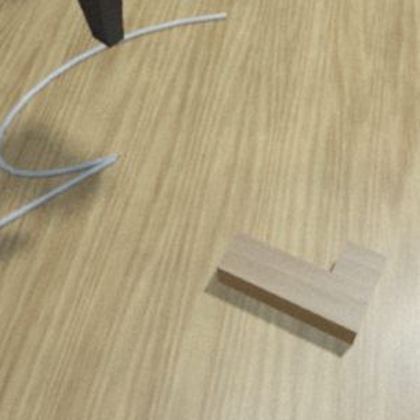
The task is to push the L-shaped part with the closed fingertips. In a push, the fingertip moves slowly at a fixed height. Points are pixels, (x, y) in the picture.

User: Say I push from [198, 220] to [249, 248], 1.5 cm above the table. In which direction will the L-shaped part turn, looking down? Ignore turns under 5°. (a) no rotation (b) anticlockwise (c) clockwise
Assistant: a
